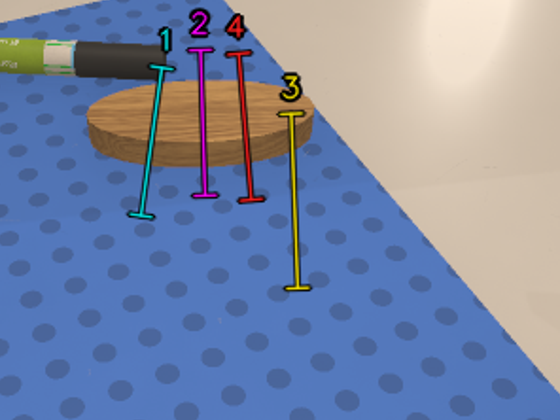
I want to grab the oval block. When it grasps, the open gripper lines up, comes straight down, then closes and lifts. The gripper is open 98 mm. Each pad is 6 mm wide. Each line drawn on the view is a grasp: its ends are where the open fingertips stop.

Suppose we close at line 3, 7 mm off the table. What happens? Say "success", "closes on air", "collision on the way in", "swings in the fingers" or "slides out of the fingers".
collision on the way in
